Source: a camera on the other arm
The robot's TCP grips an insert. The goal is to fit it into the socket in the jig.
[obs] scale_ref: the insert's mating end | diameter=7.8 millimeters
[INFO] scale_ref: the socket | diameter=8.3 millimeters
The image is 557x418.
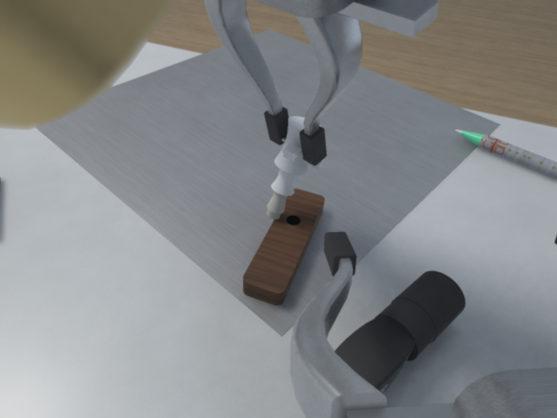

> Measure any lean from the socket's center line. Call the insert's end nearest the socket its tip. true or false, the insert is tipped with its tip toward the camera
true

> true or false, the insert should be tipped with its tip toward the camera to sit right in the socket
false

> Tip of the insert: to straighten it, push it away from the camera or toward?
Away

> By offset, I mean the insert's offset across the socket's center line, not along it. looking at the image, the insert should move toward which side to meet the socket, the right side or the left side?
the right side

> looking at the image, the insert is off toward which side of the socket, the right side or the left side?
the left side

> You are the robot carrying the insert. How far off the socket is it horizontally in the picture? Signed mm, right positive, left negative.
-12 mm

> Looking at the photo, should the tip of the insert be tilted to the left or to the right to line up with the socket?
To the right.

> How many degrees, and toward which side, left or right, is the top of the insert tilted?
13.2 degrees, right
